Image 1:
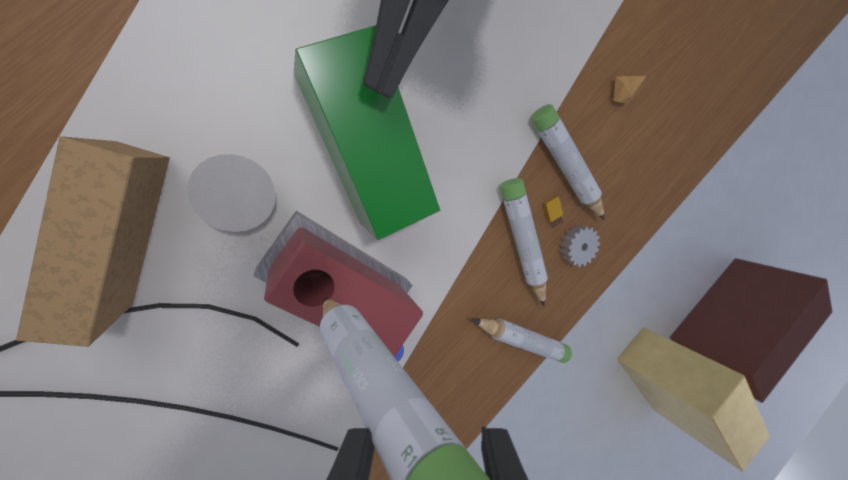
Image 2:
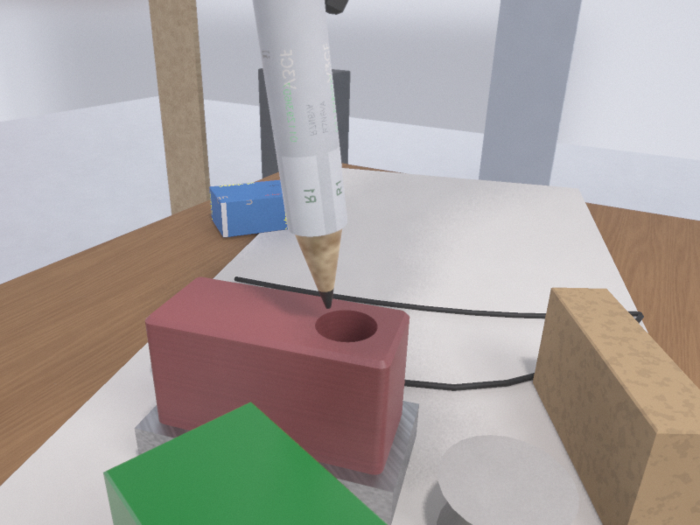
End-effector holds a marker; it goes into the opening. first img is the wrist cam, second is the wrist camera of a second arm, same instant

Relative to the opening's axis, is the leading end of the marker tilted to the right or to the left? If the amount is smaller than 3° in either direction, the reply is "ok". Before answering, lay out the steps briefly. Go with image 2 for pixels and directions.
Leading end at (328,307)
50 mm back along its center line: (308,151)
If it were straight, that would be at (330,148)
The difference has a component of 22.2 px to the left
At about 3.64 px/mm, that's 22.2 / 3.64 = 6.1 mm
Its back end leans asin(6.1 / 50) = 7° that way, so its leading end points to the right
=> right
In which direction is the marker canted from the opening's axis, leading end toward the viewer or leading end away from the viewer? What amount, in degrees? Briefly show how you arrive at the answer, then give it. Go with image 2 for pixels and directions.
Leading end at (328,307)
50 mm back along its center line: (308,151)
If it were straight, that would be at (330,148)
The difference has a component of 1.4 px toward the viewer
At about 0.86 px/mm, that's 1.4 / 0.86 = 1.6 mm
Its back end leans asin(1.6 / 50) = 2° that way, so its leading end points away from the viewer
=> 2° away
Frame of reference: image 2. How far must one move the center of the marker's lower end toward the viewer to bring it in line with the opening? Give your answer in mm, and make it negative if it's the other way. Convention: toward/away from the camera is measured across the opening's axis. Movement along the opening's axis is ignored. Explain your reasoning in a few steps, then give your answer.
Image 2: leading end at (328,307), opening at (346,325)
Image 1: leading end at (325,299), opening at (314,288)
Let g be the gap along the axis, d the offset away from image 2's camera, and s the offset to the right in image 2
s ≈ -5.7 mm
In image 2 it looks 5.4 mm out along the axis: 0.86 g + 0.51 d + 0.01 s = 5.4
In image 1 it looks 6.4 mm out along the axis: 0.37 g + 0.83 d - 0.41 s = 6.4
Solving: g = 4.7 mm, d = 2.8 mm
=> 2.8
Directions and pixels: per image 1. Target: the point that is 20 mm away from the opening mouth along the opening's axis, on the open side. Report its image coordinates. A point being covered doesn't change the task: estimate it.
(317,304)
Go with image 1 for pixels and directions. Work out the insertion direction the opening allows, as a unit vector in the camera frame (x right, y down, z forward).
[-0.37, -0.23, 0.90]
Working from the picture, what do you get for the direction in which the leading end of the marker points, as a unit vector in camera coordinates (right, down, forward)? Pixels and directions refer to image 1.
[-0.49, -0.23, 0.84]
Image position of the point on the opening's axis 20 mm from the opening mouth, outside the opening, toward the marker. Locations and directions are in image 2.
(348,267)
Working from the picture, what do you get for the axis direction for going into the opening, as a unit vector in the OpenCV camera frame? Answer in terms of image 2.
[-0.03, 0.91, 0.41]
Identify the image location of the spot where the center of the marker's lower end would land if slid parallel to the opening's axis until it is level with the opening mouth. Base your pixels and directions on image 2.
(328,320)
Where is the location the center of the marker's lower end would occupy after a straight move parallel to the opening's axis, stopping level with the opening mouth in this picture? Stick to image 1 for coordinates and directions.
(324,295)
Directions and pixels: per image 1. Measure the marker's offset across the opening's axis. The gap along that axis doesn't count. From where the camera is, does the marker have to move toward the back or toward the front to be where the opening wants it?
front
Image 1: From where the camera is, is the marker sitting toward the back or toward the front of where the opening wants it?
back
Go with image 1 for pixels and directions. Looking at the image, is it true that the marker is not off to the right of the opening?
No
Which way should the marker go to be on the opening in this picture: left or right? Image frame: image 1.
left
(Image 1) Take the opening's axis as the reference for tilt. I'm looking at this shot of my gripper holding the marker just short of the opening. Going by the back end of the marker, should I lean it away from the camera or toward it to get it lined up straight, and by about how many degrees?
Toward the camera, 2°
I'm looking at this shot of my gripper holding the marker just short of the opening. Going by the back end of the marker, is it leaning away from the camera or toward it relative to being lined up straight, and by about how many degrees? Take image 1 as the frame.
Away from the camera, 2°
